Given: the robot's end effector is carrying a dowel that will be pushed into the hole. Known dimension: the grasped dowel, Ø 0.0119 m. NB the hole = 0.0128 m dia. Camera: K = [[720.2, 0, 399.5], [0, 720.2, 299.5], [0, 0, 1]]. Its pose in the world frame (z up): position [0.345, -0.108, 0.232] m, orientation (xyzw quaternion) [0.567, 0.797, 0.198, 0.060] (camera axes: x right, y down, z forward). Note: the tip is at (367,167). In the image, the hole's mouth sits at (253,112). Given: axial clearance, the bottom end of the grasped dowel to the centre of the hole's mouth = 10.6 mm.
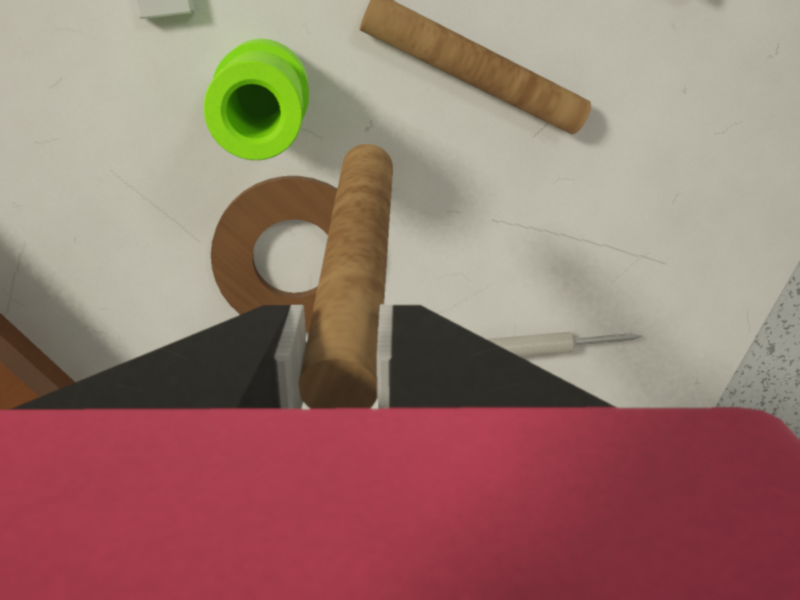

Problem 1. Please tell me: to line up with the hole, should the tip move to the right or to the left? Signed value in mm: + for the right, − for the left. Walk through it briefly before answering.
Tip at (367,167), hole at (253,112)
Gap along the axis ≈ 10.6 mm
Pushed straight in, it lands at (363,158)
Its miss has a component of 108.1 px to the right
Scale that way ≈ 4.16 px/mm
Offset = 108.1 / 4.16 = 26.0 mm
So: -26.0
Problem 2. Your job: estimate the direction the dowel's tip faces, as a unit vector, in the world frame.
[-0.26, 0.06, -0.96]
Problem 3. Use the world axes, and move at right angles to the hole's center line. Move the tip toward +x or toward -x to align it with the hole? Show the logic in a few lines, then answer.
Move to the right ≈ -26.0 mm, along [-0.35, 0.94, 0.00]
Move toward the bottom of the picture ≈ -11.7 mm, along [0.94, 0.35, 0.00]
x: -26.0 × -0.35 + -11.7 × 0.94 = -1.9 mm
So: -x
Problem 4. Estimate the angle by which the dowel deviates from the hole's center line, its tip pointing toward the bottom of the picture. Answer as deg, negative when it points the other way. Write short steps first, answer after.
Tip at (367,167)
50 mm back along its center line: (351,289)
If it were straight, that would be at (393,231)
The difference has a component of 59.8 px toward the bottom of the picture
At about 5.42 px/mm, that's 59.8 / 5.42 = 11.0 mm
Its rear end leans asin(11.0 / 50) = 13° that way, so its tip points toward the top of the picture
So: -13
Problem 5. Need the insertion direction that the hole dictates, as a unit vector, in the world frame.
[0.00, 0.00, -1.00]
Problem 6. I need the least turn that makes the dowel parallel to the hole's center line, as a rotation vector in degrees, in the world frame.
[-3, -15, 0]
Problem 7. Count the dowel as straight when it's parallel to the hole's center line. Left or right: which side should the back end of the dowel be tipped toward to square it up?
Right
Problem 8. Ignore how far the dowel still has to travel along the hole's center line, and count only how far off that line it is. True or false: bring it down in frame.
False
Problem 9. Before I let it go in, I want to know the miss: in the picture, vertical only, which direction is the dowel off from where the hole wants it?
Down
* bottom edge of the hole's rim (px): (255,139)
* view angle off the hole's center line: 9 degrees
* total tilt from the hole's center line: 15 degrees
